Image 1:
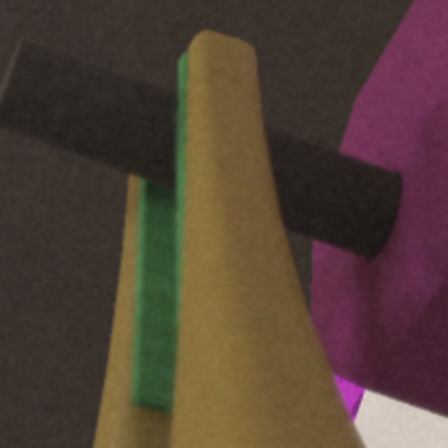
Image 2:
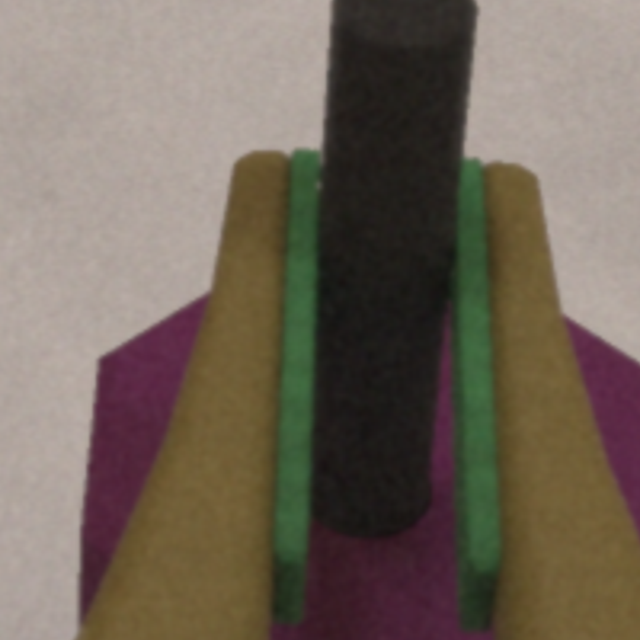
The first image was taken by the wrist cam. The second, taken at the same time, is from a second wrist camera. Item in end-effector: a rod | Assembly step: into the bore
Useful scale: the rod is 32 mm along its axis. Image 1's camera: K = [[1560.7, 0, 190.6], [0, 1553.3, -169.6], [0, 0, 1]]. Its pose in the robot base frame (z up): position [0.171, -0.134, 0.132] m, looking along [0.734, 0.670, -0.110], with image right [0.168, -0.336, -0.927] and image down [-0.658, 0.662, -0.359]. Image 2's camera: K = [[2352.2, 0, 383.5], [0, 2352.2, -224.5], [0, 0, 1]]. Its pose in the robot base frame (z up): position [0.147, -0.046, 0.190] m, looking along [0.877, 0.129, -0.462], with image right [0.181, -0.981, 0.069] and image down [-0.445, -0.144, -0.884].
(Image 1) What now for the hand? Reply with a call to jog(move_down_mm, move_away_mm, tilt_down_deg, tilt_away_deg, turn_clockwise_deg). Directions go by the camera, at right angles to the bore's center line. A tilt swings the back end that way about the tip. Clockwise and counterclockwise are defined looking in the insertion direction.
jog(-0.1, -0.1, 0, 0, 0)
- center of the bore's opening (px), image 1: (382, 214)
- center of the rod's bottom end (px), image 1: (380, 214)
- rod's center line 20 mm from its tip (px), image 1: (151, 132)
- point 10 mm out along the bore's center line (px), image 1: (269, 174)
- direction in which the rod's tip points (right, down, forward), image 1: [0.93, 0.36, 0.11]
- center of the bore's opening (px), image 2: (365, 488)
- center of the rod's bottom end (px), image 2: (364, 486)
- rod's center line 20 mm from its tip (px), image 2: (388, 202)
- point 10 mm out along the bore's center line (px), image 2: (377, 352)
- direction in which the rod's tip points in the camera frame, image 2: [-0.07, 0.88, 0.46]
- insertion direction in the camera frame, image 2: [-0.07, 0.88, 0.46]
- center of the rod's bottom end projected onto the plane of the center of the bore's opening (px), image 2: (364, 488)
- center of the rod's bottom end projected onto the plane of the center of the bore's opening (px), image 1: (381, 215)
